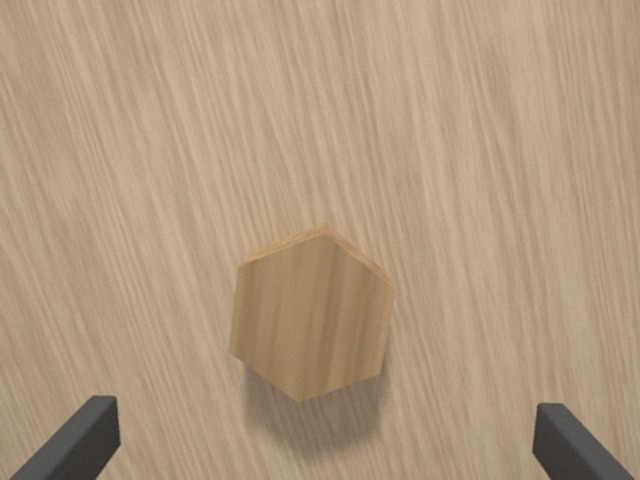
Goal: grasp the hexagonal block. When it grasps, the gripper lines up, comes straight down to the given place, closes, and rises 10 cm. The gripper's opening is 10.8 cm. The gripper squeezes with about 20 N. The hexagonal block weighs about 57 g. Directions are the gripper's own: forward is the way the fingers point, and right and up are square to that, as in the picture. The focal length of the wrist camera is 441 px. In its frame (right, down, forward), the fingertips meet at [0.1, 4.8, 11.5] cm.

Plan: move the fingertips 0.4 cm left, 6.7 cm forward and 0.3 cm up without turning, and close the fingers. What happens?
It's held firmly, and lifts cleanly.

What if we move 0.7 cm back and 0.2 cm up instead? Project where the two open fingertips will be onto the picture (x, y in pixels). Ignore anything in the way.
[106, 431] and [549, 439]

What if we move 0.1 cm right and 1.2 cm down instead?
[126, 462] and [532, 470]
